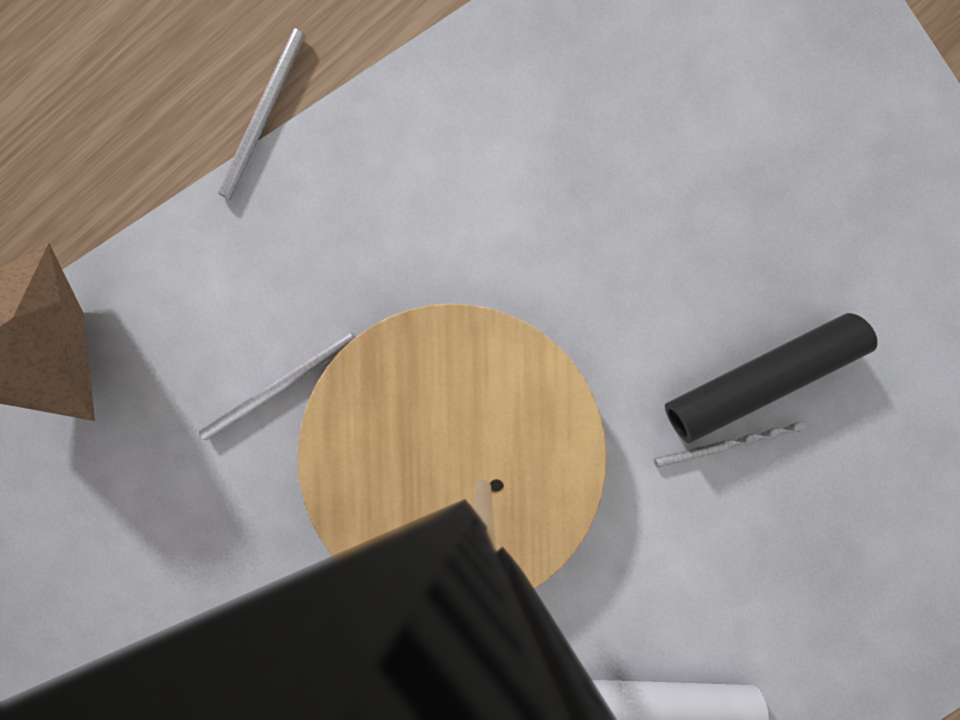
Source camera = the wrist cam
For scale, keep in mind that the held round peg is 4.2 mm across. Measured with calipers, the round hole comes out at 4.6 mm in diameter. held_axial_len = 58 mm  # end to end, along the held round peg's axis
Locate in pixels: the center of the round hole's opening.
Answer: (496, 486)
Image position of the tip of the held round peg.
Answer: (482, 487)
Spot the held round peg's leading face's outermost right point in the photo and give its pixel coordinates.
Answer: (491, 487)
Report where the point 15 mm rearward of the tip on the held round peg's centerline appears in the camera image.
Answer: (483, 505)
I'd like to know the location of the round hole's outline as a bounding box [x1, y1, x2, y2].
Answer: [488, 479, 504, 494]
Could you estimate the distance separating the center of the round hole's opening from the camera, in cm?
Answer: 15.7 cm
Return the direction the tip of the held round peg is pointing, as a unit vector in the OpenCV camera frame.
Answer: [0.00, 0.00, 1.00]
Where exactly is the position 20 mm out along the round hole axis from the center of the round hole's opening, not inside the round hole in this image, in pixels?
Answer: (498, 505)
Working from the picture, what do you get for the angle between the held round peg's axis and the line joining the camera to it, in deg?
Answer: 14
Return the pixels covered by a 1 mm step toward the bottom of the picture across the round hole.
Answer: 3.4
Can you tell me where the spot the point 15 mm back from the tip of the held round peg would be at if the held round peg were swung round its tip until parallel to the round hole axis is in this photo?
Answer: (483, 505)
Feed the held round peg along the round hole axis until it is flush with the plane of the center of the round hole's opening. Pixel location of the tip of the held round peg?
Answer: (482, 466)
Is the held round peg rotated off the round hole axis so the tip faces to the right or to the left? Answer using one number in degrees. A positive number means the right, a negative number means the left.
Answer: 0
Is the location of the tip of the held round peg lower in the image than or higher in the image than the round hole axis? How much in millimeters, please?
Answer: 6 mm higher
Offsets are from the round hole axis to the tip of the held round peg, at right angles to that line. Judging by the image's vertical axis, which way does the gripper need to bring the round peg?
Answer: Down
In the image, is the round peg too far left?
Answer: Yes
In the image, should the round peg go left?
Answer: No
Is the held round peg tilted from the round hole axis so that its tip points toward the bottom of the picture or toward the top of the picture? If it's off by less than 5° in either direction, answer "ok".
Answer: ok
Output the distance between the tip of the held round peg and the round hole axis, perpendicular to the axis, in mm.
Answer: 7
